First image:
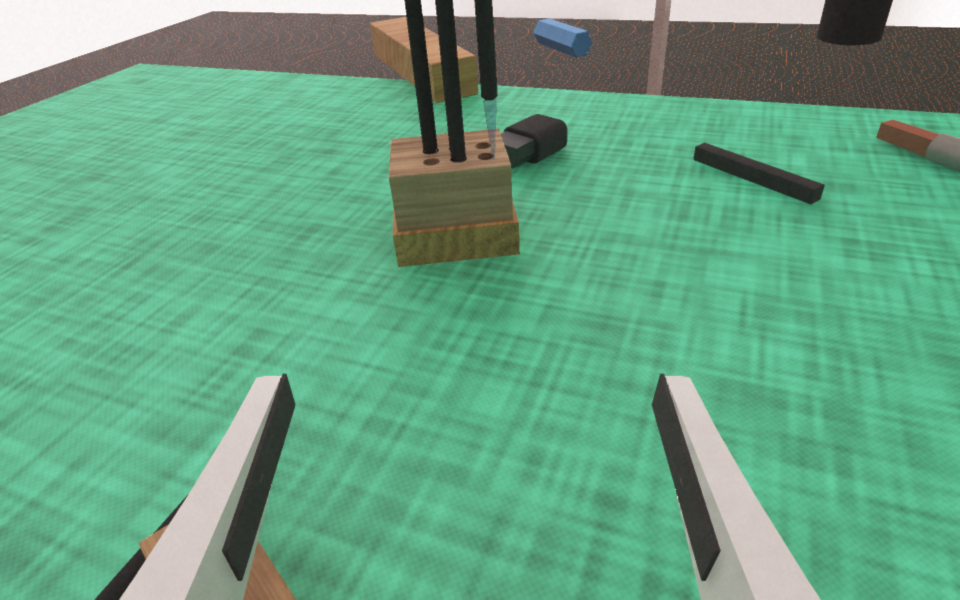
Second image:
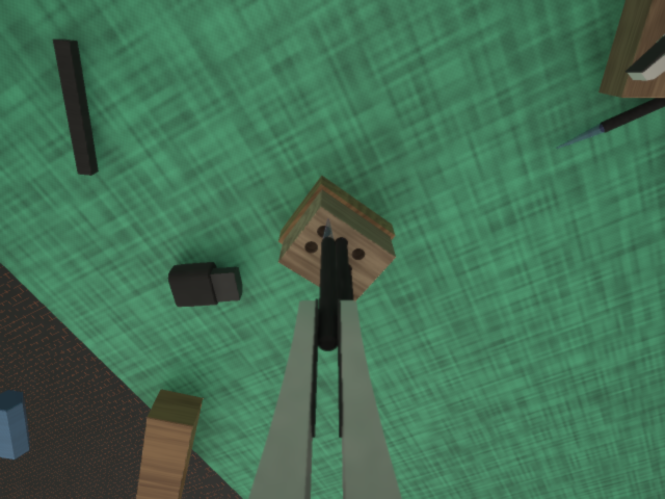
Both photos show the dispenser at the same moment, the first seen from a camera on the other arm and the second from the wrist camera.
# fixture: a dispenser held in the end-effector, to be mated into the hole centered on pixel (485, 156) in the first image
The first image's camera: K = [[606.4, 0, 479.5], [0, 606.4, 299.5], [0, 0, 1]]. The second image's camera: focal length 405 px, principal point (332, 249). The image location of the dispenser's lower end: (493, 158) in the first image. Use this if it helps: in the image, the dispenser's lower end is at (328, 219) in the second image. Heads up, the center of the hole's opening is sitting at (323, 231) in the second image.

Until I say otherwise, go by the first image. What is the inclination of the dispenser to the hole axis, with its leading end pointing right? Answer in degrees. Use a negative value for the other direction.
+1
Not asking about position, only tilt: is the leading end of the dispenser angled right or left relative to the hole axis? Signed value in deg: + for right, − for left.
+1
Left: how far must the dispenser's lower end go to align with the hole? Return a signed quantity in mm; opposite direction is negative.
+3
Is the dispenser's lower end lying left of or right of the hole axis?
Right
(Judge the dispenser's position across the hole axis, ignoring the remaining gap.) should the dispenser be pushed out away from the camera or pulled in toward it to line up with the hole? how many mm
pushed out away from the camera, 7 mm
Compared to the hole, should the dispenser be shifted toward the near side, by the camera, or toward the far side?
Toward the far side, 7 mm.
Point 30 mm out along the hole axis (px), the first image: (480, 79)
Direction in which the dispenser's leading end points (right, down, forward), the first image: [0.07, 0.80, 0.60]
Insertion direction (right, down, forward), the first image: [0.06, 0.80, 0.60]
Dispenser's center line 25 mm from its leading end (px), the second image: (328, 243)
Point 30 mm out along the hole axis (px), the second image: (322, 261)
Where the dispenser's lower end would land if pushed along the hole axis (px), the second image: (328, 218)
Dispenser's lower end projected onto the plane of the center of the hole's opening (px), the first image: (493, 163)
